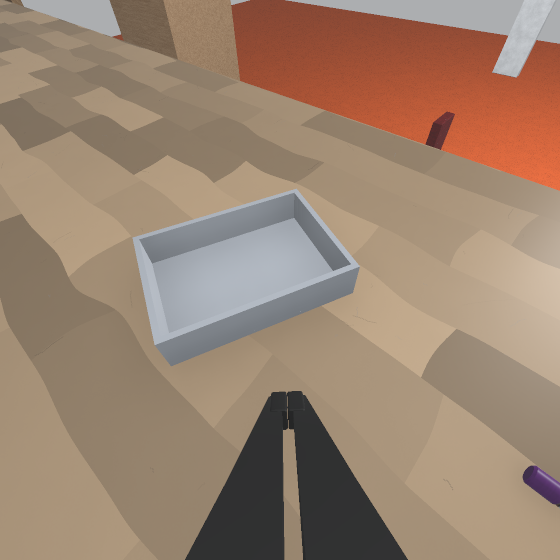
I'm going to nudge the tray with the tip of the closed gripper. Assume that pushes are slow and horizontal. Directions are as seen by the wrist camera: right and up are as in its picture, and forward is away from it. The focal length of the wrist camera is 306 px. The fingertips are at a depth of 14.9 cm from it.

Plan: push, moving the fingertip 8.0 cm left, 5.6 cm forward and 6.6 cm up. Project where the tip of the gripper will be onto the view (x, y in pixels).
(164, 268)

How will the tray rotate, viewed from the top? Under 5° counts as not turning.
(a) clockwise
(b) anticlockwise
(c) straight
a

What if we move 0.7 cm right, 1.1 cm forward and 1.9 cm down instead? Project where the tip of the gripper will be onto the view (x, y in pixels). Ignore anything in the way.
(299, 428)

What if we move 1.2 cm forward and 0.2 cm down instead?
(287, 394)

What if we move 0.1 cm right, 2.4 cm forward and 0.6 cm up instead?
(287, 372)
